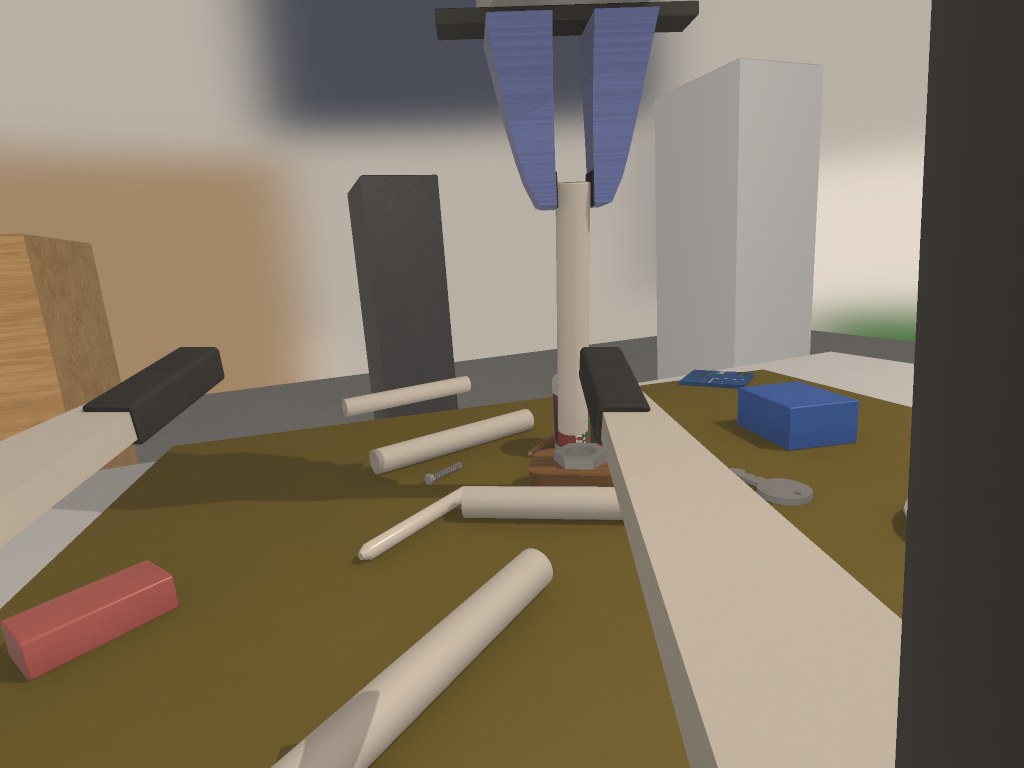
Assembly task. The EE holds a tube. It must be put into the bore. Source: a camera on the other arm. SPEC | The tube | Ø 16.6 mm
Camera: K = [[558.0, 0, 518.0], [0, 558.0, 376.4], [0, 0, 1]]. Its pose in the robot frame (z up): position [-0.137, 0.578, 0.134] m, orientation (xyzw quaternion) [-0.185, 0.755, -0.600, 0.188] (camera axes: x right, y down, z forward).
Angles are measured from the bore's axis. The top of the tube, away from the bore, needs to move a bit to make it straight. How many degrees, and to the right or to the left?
2° to the left

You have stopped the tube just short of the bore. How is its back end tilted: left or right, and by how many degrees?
Right, 2°

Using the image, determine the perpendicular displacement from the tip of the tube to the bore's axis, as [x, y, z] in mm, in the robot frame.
[-1.8, -5.0, 0.0]

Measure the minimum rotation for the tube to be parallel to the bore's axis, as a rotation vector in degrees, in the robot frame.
[7, 6, 0]

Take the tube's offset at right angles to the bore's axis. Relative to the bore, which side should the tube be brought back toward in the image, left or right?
Right

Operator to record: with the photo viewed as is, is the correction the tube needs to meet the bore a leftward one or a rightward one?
Rightward

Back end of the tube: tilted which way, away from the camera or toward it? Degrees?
Toward the camera, 9°

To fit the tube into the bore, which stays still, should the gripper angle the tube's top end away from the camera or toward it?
Angle the top end 9 degrees away from the camera.

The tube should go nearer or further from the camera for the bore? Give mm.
Further, 3.7 mm.

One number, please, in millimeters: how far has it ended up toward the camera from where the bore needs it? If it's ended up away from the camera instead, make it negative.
+3.7 mm
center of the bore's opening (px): [580, 450]
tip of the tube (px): [573, 428]
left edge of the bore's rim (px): [564, 451]
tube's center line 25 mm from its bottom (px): [573, 387]
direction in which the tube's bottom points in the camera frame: [0.04, 0.93, 0.36]
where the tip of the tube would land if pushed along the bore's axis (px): [574, 453]
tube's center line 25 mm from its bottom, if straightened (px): [571, 385]
